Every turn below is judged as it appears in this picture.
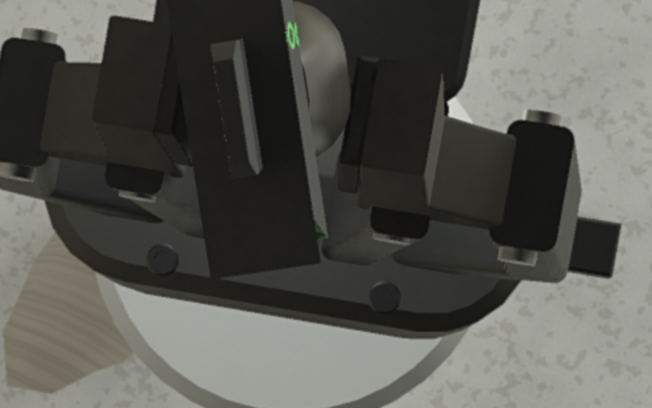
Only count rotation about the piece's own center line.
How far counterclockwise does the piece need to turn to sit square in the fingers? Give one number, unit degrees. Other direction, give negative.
-18
